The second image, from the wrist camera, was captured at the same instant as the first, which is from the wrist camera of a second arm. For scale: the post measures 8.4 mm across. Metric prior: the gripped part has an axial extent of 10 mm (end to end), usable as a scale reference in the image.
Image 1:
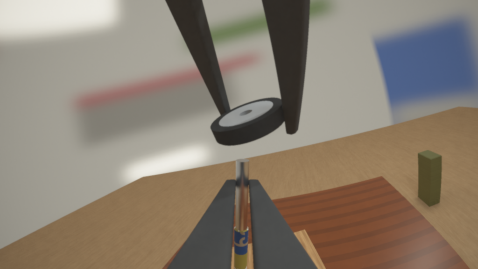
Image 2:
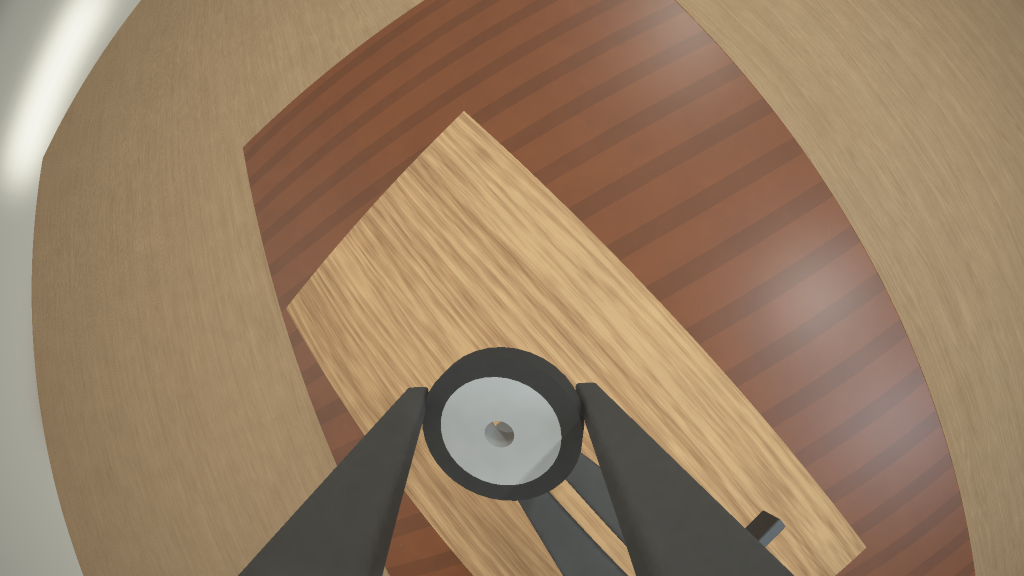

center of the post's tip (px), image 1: [242, 160]
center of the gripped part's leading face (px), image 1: [250, 126]
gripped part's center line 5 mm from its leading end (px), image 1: [248, 119]
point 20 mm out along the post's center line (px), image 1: [243, 128]
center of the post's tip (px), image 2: [505, 432]
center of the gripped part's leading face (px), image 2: [506, 419]
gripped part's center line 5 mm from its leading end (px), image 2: [502, 427]
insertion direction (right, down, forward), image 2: [0.08, 0.27, 0.96]
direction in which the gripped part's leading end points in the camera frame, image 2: [0.20, -0.17, 0.97]
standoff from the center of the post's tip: 21.2 mm
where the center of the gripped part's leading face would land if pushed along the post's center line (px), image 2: [511, 418]
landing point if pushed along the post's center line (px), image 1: [250, 159]
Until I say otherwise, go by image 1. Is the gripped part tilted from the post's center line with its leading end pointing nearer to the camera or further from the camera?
further
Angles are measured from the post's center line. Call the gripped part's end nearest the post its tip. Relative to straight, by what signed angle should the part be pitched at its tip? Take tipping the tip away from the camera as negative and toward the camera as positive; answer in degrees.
+15°
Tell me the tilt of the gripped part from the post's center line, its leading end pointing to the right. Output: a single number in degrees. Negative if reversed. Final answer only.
21
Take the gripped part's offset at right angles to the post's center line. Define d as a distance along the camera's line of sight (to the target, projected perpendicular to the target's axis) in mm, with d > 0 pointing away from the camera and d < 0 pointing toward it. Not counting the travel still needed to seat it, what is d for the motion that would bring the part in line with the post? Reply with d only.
-2.6
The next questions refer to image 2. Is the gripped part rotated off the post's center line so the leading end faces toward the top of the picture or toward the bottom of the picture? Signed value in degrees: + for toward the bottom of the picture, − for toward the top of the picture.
-25
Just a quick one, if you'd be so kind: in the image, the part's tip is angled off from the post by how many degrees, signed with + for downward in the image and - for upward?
-25°
